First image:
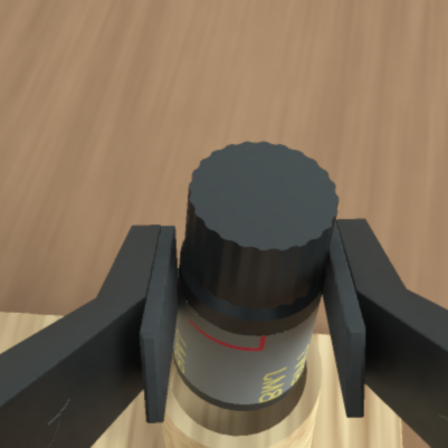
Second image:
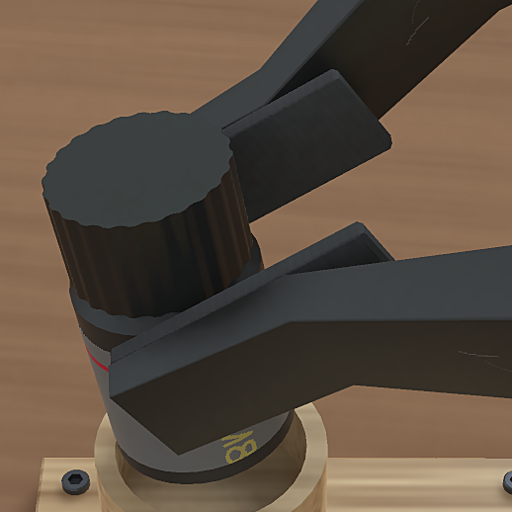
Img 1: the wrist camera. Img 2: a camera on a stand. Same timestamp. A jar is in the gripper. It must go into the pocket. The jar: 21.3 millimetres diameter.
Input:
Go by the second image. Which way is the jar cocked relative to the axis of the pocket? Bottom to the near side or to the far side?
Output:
near side

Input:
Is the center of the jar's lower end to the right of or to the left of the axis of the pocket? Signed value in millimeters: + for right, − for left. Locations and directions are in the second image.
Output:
-0.2

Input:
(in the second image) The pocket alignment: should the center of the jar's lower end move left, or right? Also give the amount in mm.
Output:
0.2 mm right

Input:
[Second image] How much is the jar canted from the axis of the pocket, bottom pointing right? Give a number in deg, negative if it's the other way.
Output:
9

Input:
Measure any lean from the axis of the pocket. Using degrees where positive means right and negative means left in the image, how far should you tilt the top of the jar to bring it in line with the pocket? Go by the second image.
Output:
9°
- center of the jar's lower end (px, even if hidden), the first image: (237, 358)
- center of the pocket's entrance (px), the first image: (237, 366)
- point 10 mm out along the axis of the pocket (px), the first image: (237, 339)
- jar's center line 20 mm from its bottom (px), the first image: (250, 280)
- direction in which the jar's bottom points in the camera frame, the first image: [-0.08, 0.76, 0.65]
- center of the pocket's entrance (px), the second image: (211, 445)
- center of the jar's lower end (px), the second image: (208, 430)
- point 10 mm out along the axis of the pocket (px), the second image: (208, 389)
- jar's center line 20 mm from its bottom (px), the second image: (173, 302)
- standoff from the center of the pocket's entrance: 2.8 mm
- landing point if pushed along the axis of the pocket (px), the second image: (209, 445)
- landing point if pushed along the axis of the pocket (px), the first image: (237, 365)
